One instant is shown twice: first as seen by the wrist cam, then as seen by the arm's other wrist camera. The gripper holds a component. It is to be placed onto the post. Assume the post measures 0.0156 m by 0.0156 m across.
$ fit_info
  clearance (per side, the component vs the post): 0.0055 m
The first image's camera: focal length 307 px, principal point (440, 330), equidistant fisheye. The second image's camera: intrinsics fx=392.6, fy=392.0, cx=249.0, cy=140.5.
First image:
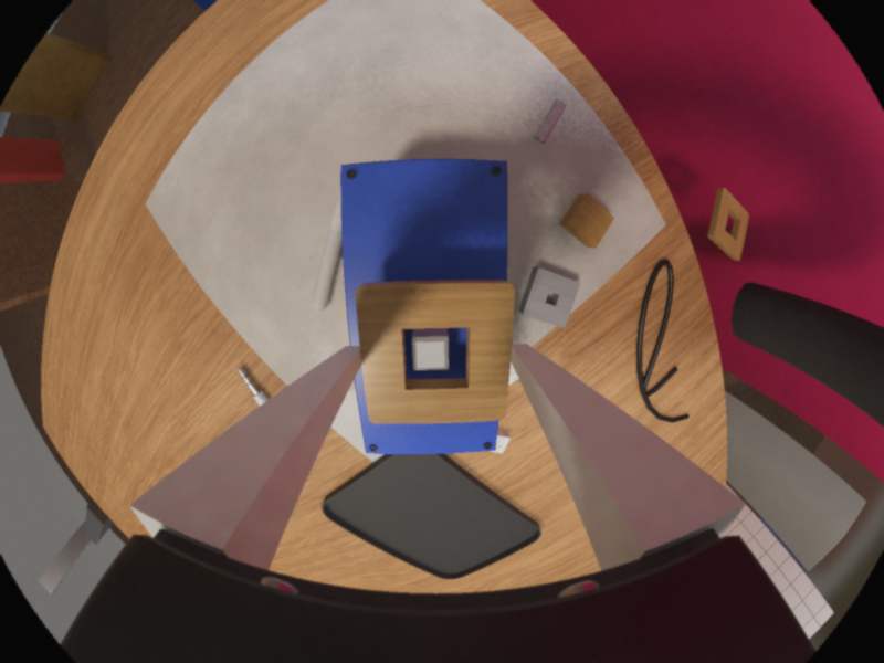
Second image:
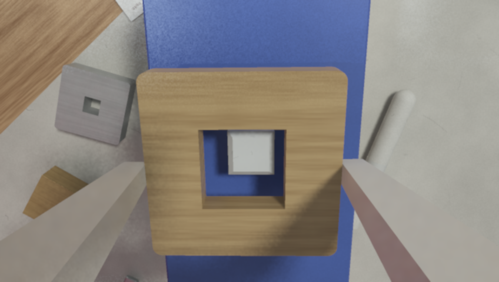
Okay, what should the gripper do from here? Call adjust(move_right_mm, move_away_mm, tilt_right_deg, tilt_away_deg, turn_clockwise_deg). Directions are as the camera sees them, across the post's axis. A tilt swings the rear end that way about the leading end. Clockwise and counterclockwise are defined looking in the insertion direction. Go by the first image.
adjust(-2.4, 1.7, 0, 0, 0)

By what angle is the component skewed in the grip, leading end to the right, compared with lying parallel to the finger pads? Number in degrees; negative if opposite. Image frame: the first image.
-2

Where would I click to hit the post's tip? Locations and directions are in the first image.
(430, 355)

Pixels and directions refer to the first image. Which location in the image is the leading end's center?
(435, 351)

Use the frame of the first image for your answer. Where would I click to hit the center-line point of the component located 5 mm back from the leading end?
(436, 355)

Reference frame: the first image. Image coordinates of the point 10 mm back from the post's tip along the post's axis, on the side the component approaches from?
(430, 364)

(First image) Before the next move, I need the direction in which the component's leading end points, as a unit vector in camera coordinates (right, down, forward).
[-0.04, -0.29, 0.96]

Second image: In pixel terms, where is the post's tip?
(251, 154)

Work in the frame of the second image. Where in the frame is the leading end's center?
(244, 159)

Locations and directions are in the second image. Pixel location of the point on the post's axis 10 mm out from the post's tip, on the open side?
(250, 165)

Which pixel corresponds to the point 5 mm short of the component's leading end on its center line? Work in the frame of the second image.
(243, 165)

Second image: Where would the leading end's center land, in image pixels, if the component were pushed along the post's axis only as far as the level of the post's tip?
(244, 159)

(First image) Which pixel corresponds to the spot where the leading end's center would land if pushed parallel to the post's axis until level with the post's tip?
(435, 351)
